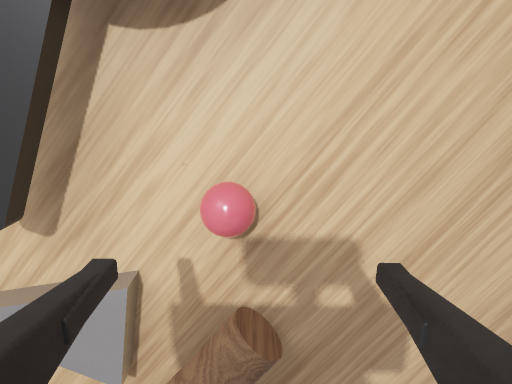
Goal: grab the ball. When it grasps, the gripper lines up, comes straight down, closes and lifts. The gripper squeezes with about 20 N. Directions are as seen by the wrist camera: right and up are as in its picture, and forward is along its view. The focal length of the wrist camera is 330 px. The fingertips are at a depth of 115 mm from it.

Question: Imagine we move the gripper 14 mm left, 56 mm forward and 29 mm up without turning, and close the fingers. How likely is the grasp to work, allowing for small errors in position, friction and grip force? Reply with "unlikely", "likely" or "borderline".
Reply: unlikely
